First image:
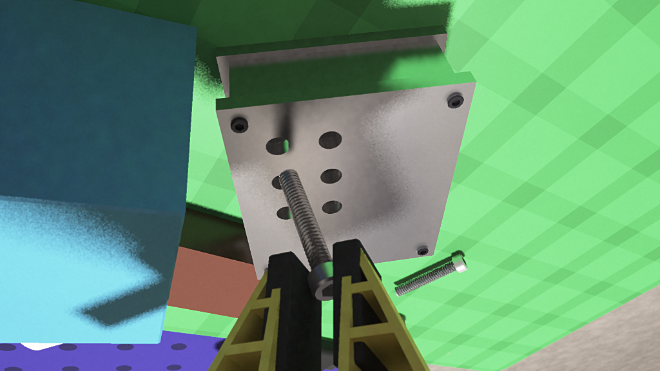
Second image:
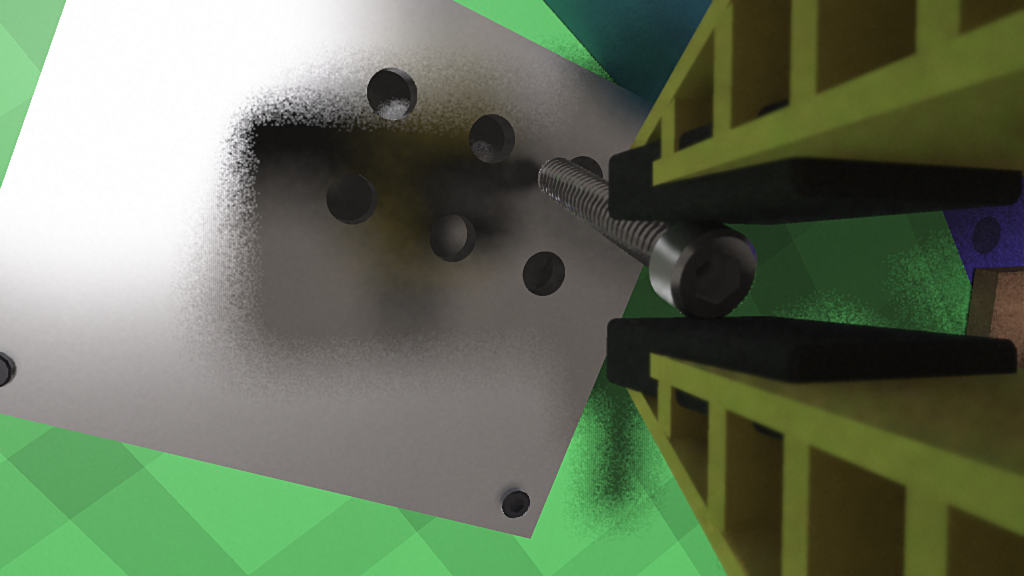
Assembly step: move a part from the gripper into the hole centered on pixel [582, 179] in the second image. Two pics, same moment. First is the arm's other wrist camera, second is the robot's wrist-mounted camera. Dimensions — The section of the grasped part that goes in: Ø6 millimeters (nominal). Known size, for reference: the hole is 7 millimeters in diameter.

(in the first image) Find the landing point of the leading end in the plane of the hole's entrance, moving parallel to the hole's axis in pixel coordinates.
[286, 161]
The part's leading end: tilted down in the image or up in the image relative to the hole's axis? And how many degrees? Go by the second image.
Up, 10°
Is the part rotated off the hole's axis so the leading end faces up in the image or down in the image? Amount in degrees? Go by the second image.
Up, 10°
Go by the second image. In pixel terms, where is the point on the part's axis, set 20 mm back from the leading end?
[616, 214]
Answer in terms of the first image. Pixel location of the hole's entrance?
[277, 146]
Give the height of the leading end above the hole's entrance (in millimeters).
6.3 mm
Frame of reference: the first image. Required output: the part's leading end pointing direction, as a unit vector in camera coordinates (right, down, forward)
[-0.30, -0.66, 0.69]
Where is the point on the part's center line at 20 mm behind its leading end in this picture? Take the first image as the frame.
[306, 224]
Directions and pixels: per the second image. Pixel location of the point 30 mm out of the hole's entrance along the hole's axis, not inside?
[686, 193]
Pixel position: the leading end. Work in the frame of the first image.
[288, 176]
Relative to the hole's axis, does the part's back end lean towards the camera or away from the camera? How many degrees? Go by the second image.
Away, 1°
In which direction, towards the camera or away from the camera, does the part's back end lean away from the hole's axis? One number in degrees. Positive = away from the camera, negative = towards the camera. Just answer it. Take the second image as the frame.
1
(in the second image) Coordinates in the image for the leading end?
[556, 176]
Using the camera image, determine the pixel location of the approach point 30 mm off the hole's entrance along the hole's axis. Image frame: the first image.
[287, 226]
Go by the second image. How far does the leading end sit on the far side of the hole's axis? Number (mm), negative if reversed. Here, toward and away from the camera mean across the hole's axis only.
-6.8
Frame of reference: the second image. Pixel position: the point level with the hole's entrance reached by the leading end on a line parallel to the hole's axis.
[540, 174]
